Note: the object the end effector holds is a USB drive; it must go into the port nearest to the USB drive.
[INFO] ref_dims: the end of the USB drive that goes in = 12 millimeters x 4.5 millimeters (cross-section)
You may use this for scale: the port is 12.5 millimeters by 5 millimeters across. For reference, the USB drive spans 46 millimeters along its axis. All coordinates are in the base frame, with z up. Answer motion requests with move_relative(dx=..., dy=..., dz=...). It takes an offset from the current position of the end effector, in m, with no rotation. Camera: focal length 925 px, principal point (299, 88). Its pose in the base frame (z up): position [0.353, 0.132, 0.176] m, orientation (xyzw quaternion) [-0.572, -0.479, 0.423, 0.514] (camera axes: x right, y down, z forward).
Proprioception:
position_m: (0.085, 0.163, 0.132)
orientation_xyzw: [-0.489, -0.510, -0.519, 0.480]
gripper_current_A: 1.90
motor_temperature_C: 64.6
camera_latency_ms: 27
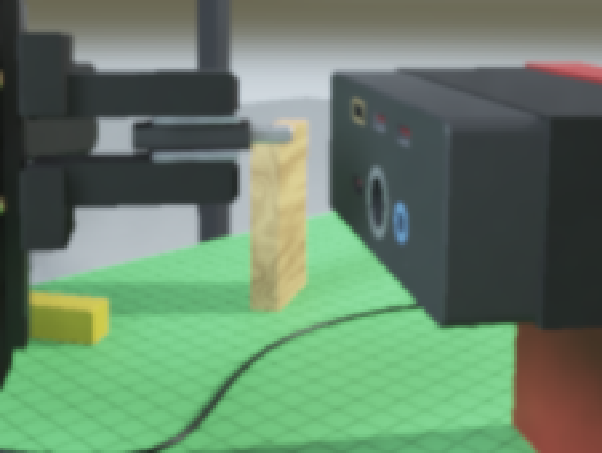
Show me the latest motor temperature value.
64.6 C

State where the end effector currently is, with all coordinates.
(0.085, 0.163, 0.132)

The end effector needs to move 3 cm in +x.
move_relative(dx=0.030, dy=0.000, dz=0.000)
